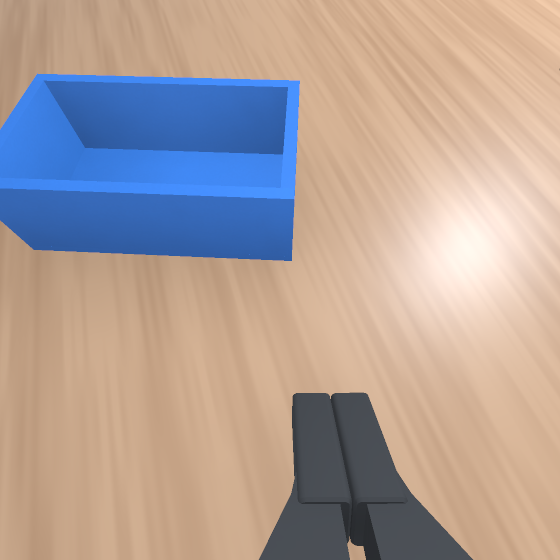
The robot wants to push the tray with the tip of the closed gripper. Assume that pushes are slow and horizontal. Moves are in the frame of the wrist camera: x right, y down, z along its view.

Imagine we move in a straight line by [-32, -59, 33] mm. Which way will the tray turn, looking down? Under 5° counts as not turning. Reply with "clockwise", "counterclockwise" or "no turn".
counterclockwise
